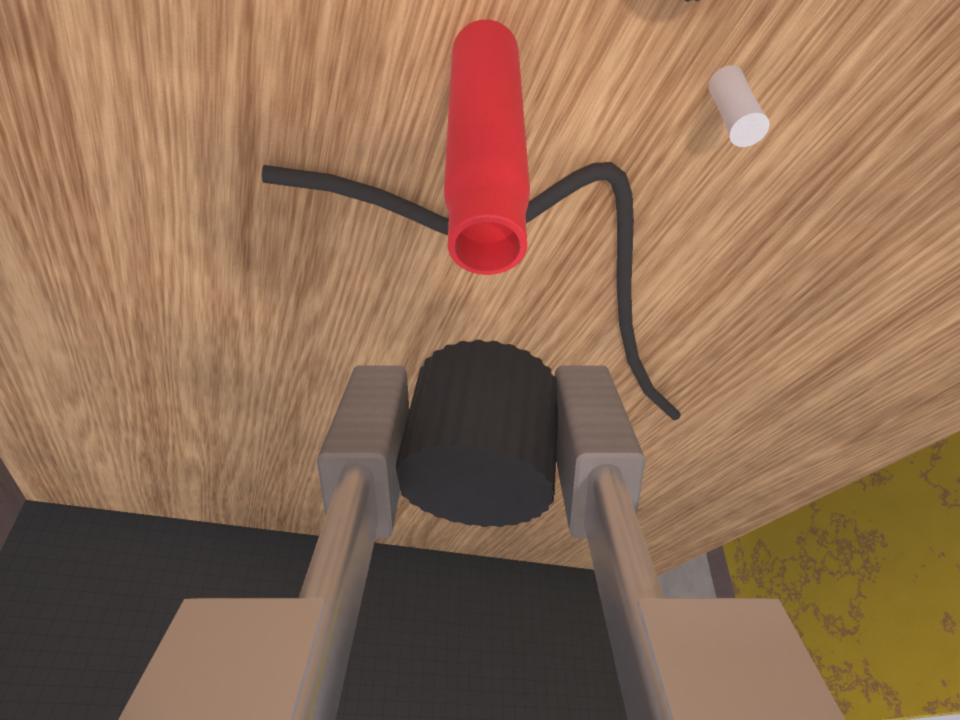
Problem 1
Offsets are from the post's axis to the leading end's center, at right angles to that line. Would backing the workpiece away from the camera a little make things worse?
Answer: No
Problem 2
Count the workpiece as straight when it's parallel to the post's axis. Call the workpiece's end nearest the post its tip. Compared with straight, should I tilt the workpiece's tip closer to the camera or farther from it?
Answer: Closer to the camera.
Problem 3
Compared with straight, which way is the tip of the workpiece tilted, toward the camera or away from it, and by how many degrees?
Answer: Away from the camera, 5°
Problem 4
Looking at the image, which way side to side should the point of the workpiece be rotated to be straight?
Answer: Left
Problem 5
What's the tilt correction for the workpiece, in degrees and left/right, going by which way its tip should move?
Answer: 7° left
